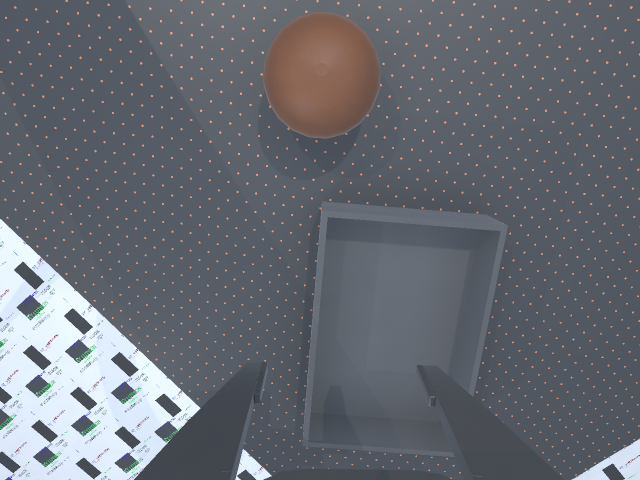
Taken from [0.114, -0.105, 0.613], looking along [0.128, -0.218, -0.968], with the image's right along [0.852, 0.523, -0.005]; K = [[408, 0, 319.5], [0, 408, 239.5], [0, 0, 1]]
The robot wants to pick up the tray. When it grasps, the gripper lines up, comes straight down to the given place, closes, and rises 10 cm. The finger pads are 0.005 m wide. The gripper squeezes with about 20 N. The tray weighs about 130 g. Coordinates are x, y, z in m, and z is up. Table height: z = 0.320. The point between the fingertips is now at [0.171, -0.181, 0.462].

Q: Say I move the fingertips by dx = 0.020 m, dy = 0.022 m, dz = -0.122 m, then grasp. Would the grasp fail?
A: Yes

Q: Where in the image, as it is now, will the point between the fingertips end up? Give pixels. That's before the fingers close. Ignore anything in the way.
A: [374, 260]
